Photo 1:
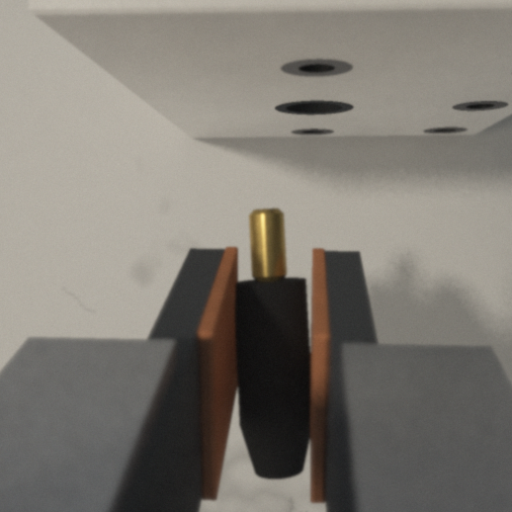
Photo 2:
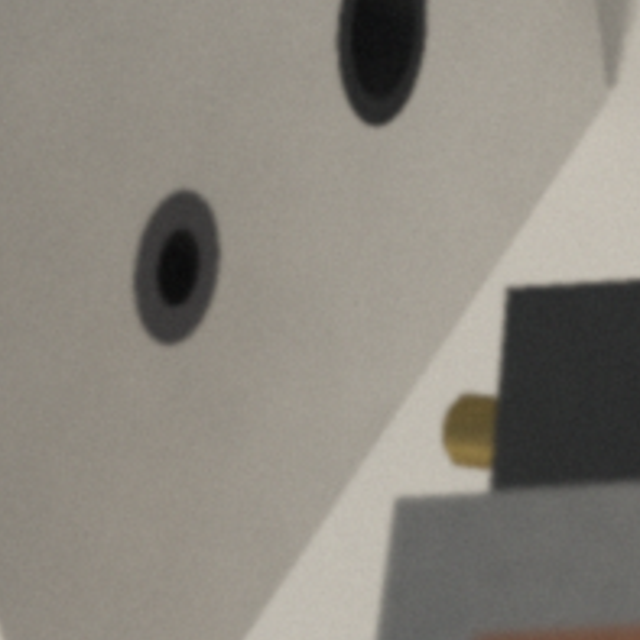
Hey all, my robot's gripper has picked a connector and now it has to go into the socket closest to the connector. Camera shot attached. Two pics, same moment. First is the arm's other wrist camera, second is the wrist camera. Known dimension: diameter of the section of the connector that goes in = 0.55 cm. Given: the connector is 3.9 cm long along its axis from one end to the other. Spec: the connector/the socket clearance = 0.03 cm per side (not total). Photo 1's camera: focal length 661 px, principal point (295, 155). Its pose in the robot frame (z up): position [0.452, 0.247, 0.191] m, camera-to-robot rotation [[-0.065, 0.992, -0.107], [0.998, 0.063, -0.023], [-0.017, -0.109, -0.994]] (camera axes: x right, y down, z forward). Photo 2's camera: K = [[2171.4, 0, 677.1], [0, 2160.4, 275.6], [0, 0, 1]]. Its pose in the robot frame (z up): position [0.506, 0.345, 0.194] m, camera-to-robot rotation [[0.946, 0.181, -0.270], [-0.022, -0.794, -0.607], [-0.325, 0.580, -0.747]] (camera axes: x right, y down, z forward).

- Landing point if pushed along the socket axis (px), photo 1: (265, 62)
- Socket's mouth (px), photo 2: (178, 267)
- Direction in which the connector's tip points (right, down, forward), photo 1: [-0.06, -0.99, 0.11]
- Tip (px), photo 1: (266, 208)
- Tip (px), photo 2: (452, 428)
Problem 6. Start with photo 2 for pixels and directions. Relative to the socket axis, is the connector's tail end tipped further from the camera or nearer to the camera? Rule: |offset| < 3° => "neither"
neither
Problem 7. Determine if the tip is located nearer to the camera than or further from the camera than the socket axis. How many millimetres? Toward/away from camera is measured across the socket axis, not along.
Further, 2 mm
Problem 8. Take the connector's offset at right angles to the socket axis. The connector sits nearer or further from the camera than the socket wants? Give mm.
Further, 2 mm.
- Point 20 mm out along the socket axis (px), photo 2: (418, 300)
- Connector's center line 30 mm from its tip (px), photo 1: (276, 408)
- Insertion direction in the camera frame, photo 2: [-0.94, -0.12, 0.31]
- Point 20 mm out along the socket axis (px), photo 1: (318, 189)
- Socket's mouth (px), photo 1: (316, 68)
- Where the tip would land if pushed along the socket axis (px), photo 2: (176, 384)
